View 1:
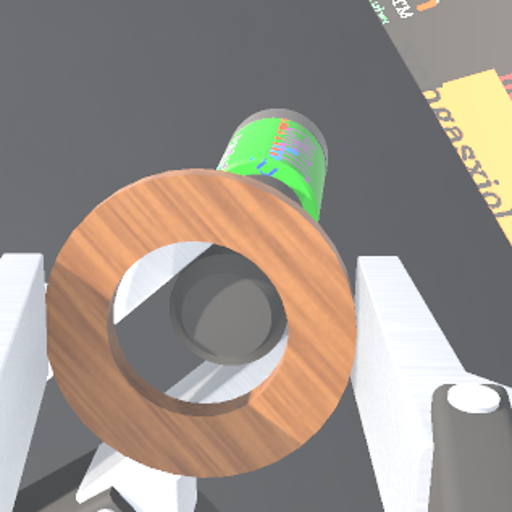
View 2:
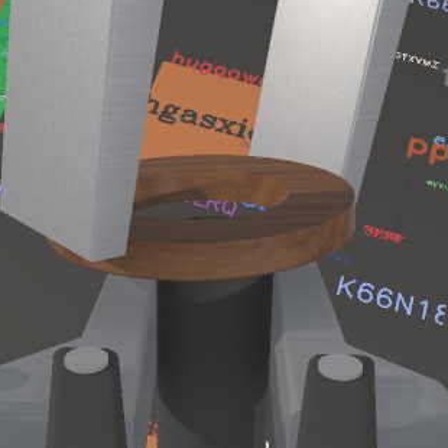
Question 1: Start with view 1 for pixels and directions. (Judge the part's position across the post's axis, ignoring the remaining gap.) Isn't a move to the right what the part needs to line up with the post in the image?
Yes

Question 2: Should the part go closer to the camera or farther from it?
Closer

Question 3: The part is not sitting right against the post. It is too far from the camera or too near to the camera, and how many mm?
Too far from the camera, by 1.0 mm.

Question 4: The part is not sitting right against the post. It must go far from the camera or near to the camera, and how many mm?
Near to the camera, by 1.0 mm.

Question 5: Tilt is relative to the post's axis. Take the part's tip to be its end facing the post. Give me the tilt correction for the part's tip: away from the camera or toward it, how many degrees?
Toward the camera, 5°

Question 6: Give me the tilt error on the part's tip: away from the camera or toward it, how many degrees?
Away from the camera, 5°
